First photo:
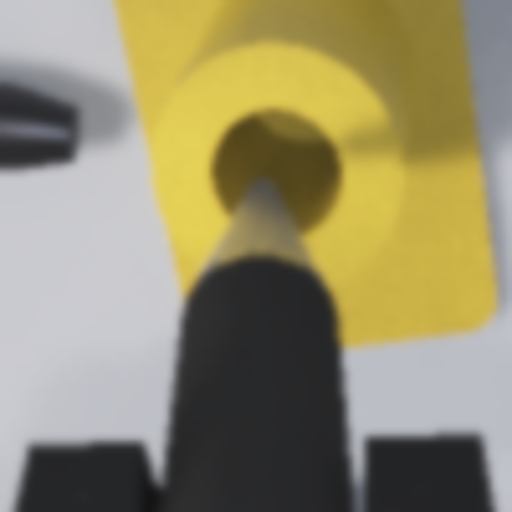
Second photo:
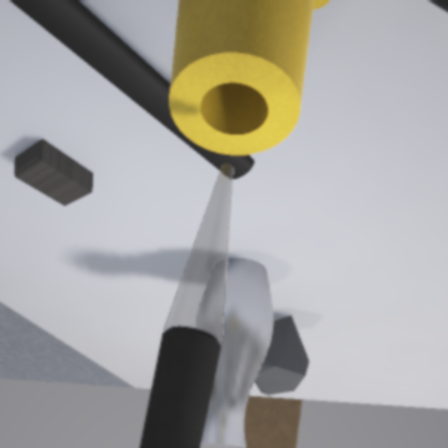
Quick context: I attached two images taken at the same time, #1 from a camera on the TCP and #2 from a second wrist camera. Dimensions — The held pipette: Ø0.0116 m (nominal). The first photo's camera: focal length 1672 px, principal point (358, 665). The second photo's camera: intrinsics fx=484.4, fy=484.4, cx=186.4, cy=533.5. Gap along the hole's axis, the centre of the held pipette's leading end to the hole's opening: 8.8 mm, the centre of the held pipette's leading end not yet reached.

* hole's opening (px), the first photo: (276, 175)
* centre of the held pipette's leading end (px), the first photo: (262, 191)
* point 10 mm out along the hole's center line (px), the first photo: (265, 211)
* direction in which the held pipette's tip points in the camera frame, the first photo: [-0.04, -0.55, 0.83]
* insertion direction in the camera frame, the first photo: [0.06, -0.56, 0.83]
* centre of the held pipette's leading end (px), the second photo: (227, 167)
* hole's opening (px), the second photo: (234, 110)
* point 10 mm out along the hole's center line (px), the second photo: (227, 169)
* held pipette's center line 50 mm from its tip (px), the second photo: (172, 433)
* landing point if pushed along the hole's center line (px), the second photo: (233, 116)
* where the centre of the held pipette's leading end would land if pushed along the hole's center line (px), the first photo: (272, 160)
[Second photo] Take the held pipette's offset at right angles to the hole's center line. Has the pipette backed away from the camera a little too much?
Yes
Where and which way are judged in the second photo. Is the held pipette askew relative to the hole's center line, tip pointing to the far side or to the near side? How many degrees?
far side, 1.0°
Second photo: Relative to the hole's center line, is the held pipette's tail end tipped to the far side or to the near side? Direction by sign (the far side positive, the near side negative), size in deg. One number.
-1.0
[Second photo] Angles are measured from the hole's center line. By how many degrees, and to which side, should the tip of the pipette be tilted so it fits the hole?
5.7° to the left
